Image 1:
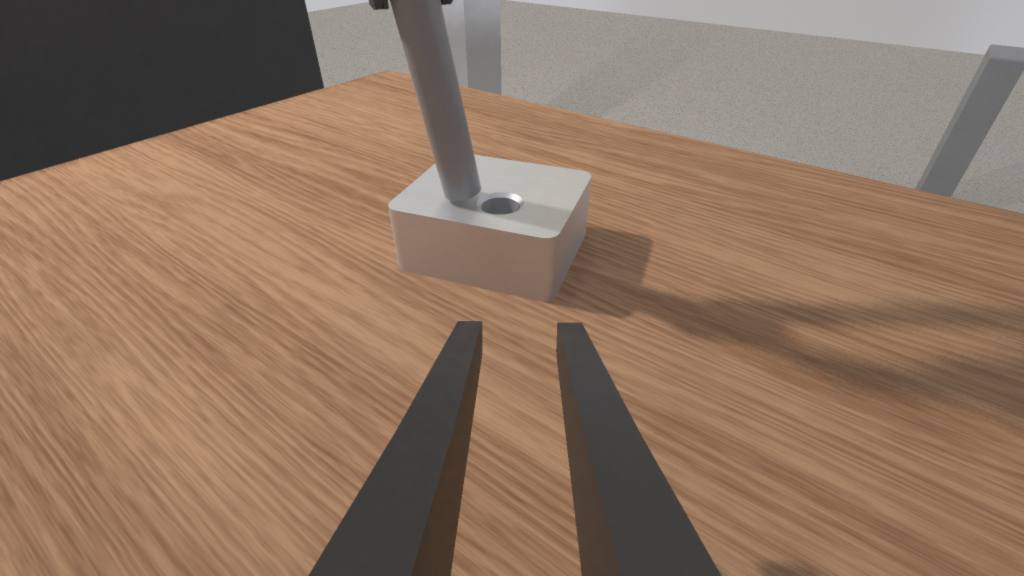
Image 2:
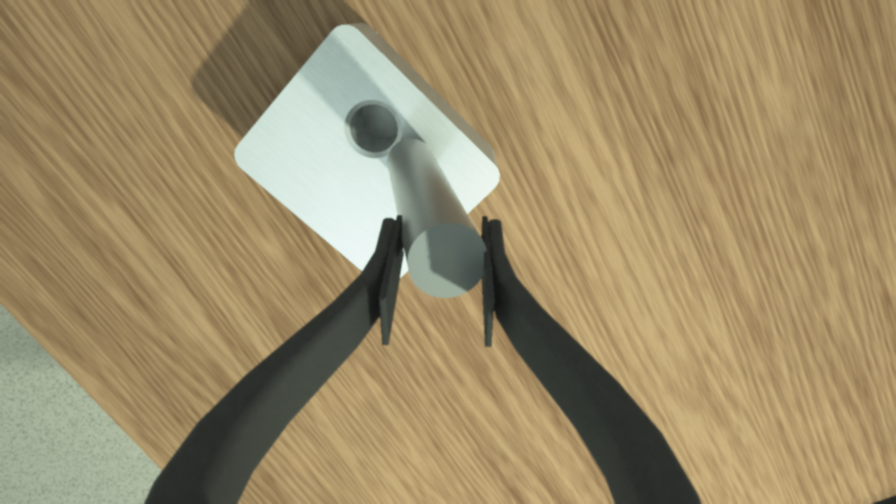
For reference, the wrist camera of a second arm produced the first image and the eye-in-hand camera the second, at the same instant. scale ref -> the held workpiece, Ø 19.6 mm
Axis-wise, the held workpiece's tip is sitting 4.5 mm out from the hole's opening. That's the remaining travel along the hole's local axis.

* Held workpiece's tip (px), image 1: (462, 190)
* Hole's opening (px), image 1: (500, 203)
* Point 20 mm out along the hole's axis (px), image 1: (499, 166)
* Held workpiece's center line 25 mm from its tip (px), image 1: (451, 145)
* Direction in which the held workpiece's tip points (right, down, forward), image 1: [0.15, 0.73, 0.66]
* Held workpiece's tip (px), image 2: (410, 162)
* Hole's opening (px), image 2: (373, 129)
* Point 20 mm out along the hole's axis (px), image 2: (365, 139)
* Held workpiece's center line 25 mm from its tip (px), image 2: (416, 177)
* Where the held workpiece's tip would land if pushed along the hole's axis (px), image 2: (411, 159)
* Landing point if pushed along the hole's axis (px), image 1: (463, 198)

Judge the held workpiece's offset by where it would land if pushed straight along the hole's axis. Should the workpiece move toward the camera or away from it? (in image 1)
toward

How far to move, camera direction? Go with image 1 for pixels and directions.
6.4 mm toward the camera.

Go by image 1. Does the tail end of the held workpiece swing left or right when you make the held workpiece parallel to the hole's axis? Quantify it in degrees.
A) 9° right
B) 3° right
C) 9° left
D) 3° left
A

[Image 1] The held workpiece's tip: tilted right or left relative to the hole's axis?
Right

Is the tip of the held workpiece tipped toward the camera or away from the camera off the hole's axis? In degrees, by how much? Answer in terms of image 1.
4° away

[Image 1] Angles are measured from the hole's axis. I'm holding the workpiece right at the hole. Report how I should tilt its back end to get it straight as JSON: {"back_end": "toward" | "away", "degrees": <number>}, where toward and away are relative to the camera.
{"back_end": "away", "degrees": 4}

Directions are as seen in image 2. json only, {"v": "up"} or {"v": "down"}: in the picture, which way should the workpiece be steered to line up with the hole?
{"v": "up"}

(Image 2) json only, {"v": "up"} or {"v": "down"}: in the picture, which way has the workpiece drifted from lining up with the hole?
{"v": "down"}
